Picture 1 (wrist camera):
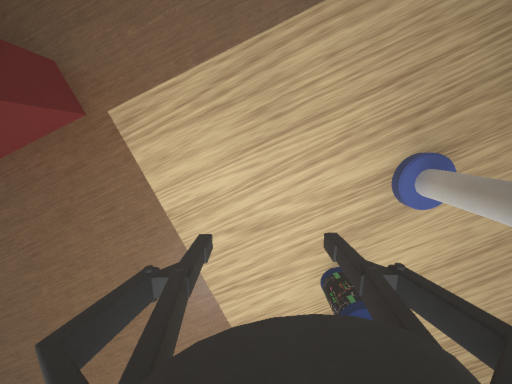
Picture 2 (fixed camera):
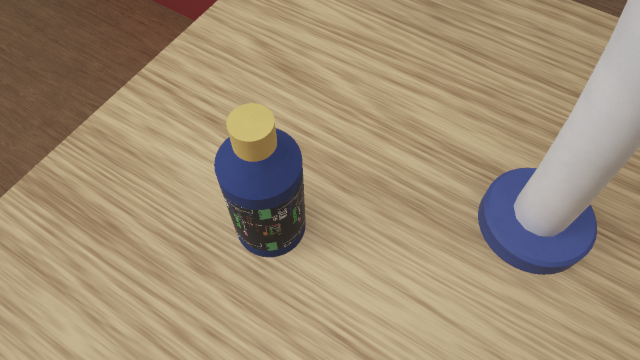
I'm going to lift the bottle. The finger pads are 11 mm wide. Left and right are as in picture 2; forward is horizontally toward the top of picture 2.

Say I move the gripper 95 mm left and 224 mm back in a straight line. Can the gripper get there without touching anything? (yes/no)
yes
